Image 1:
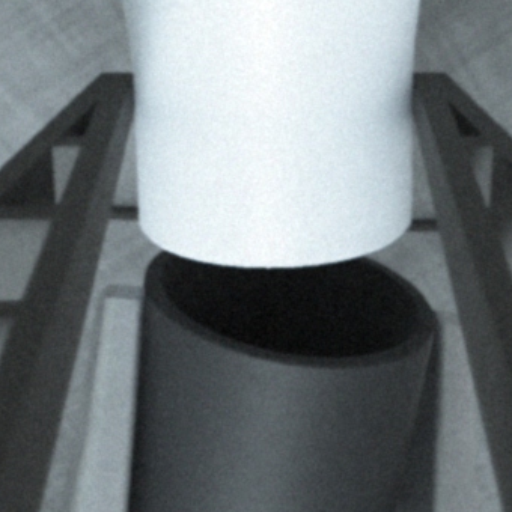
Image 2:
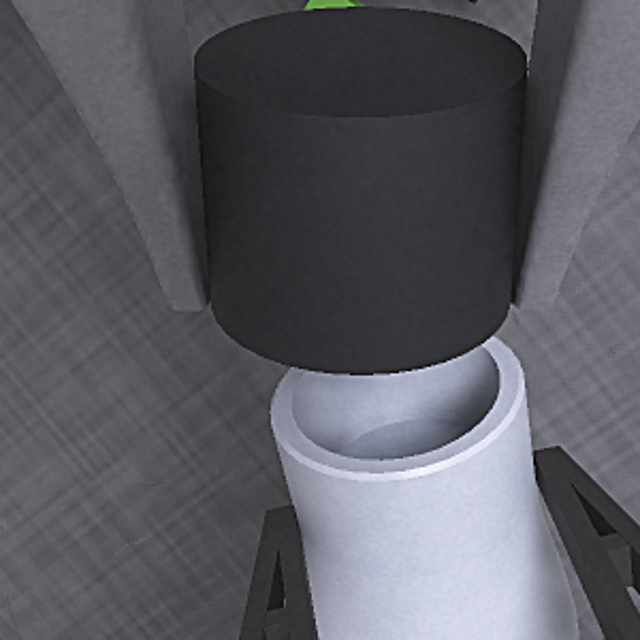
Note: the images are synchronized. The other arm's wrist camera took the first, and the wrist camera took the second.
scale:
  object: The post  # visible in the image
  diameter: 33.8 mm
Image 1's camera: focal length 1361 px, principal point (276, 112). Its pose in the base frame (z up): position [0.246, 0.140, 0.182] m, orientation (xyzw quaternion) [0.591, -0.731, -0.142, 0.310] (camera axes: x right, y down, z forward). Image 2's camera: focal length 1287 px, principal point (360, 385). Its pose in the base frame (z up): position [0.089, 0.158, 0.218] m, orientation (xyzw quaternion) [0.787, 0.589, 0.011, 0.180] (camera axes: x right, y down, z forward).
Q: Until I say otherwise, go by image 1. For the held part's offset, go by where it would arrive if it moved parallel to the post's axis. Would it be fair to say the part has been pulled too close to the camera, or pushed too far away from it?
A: pushed
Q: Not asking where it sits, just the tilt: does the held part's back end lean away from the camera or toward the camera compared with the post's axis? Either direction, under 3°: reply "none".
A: away
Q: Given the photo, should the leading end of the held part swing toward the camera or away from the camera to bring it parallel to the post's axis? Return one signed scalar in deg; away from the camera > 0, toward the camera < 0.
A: 3.8
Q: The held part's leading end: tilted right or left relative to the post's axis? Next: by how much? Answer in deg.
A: 10.1° right
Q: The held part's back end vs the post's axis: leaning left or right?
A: left
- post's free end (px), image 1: (275, 220)
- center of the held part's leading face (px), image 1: (290, 292)
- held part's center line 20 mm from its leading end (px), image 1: (266, 425)
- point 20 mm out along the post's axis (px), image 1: (278, 368)
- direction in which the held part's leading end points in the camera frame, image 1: [0.16, -0.94, -0.30]
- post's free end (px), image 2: (395, 389)
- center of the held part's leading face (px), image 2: (360, 296)
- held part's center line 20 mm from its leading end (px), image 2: (360, 151)
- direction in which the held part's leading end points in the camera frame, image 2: [0.00, 0.84, 0.55]
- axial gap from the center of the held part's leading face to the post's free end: 11.7 mm
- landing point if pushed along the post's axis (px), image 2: (374, 367)
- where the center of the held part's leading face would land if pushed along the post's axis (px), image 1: (289, 206)
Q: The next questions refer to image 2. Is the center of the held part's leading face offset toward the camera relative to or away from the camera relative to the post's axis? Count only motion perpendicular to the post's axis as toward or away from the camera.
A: away
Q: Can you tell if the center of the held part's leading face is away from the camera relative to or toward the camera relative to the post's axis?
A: away
